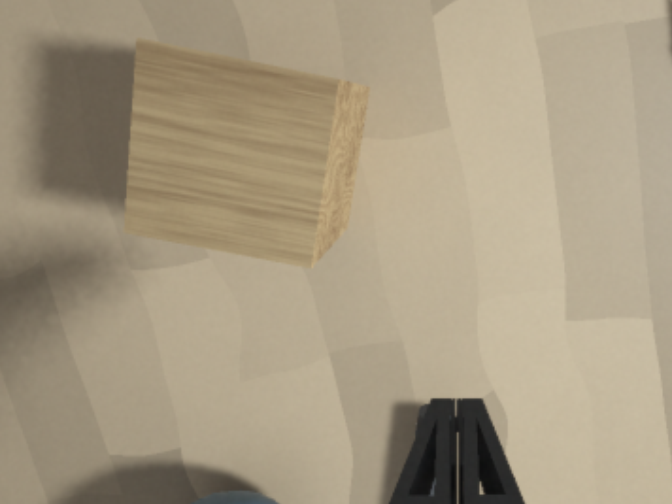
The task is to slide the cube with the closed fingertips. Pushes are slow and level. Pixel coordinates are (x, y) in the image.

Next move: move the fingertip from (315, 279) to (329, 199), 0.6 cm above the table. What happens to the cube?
It slides, and turns counterclockwise by about 20° (seen from above).

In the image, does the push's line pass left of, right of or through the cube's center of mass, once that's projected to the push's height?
Right of it
